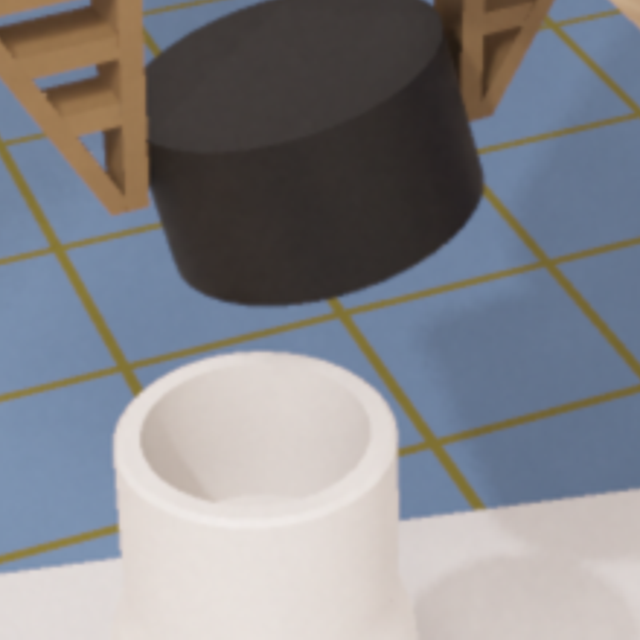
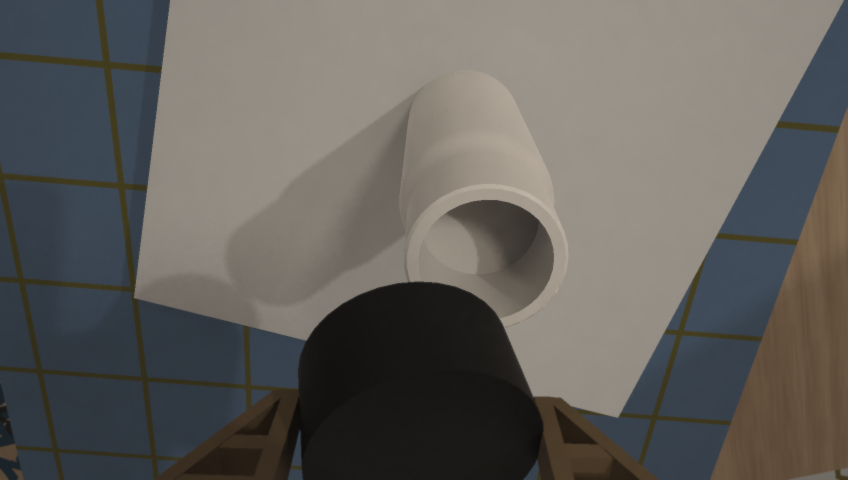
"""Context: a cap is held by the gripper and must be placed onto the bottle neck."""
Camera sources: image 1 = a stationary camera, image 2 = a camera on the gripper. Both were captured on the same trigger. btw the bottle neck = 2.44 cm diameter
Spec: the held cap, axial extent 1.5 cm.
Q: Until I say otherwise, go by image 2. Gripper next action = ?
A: Tilt the cap's back end 10.6° to the left and 9.4° toward the viewer, pivoting on its leading end. Move the cap 12 mm to the right and 8 mm toward the viewer. Then guide it straight on.
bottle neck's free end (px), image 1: x=255, y=432
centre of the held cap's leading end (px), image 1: x=329, y=216
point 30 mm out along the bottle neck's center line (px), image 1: x=243, y=133
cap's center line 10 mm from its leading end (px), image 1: x=299, y=119
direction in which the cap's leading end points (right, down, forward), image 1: [0.26, 0.88, 0.40]
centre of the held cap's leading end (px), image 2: x=405, y=364
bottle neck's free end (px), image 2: x=486, y=262
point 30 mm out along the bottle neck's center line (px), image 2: x=507, y=392
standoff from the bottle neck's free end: 14 mm
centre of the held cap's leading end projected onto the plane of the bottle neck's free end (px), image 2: x=408, y=310
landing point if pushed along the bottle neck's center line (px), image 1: x=332, y=345
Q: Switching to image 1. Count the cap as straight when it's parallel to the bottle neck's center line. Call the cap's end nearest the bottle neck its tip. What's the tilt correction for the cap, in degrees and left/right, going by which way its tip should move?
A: 13.7° left
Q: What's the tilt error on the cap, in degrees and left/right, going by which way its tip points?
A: 13.7° right
